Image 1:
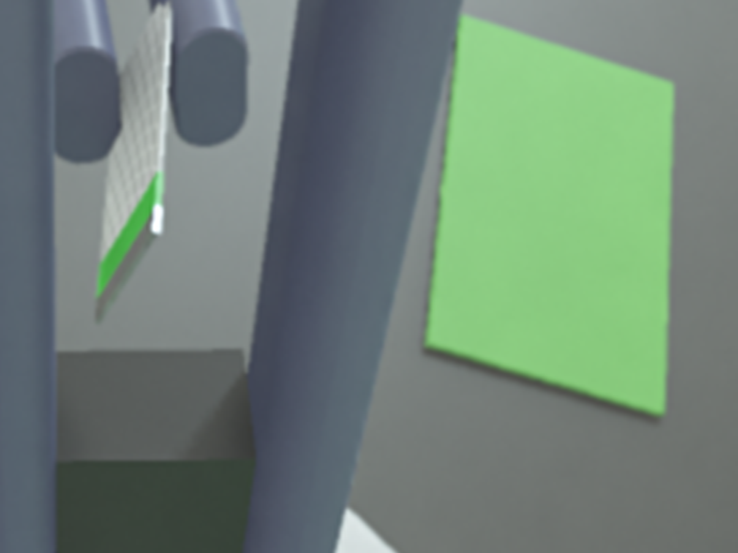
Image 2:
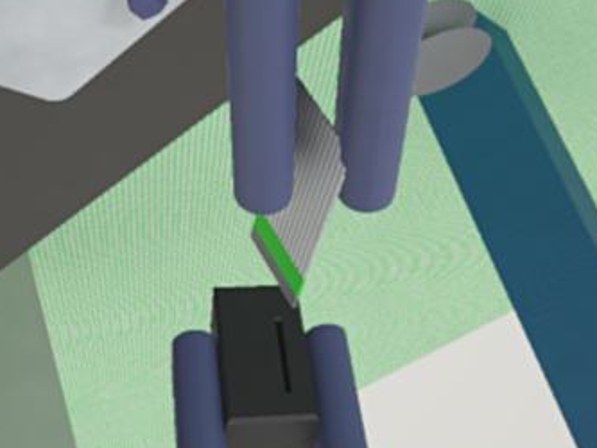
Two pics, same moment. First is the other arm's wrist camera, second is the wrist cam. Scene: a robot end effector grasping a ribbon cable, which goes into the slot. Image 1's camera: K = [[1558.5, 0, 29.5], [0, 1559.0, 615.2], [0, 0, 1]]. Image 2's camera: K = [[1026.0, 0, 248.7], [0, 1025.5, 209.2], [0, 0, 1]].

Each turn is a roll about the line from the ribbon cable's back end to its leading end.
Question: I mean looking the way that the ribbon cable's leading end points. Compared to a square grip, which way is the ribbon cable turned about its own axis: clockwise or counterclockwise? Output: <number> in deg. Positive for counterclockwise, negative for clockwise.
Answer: 27
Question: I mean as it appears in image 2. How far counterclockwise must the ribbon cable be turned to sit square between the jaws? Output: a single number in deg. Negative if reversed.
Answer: -27
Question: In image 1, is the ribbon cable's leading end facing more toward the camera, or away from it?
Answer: toward
